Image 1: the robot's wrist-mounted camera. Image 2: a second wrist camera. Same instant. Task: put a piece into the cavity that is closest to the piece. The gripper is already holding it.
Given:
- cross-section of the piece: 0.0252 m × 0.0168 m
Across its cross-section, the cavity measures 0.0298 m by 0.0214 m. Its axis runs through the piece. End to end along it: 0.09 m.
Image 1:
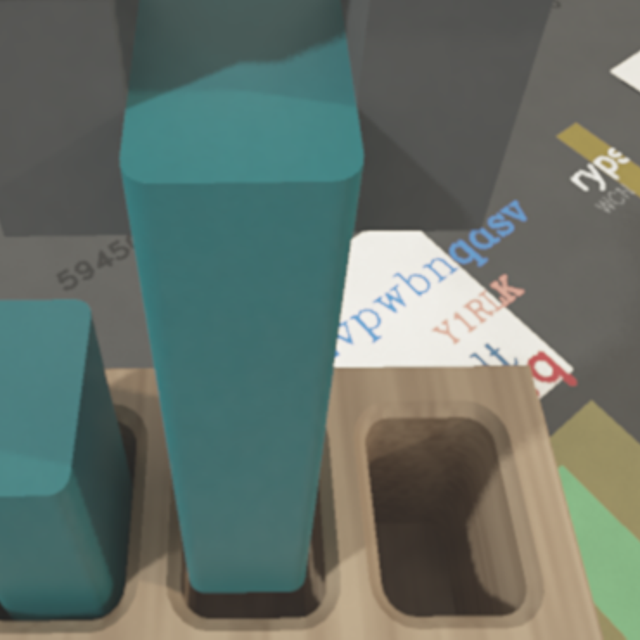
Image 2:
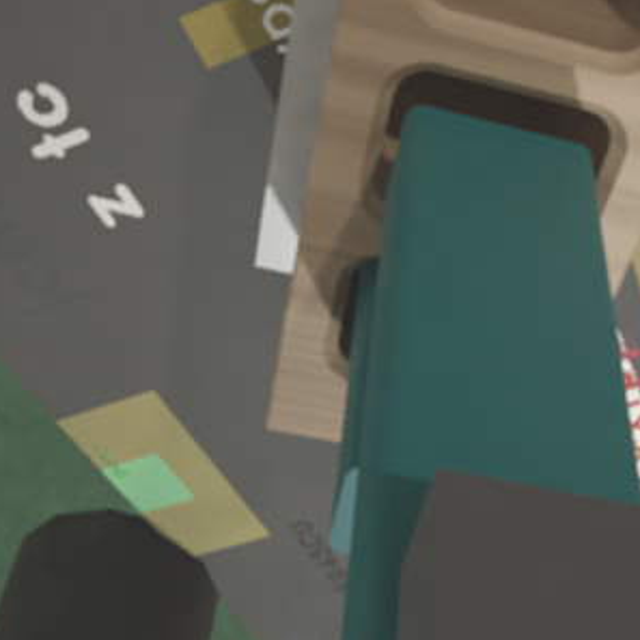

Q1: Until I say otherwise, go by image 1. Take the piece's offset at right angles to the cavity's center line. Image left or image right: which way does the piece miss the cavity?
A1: Image left

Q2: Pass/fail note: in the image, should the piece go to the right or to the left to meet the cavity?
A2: To the right

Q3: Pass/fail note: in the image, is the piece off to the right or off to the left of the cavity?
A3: Off to the left
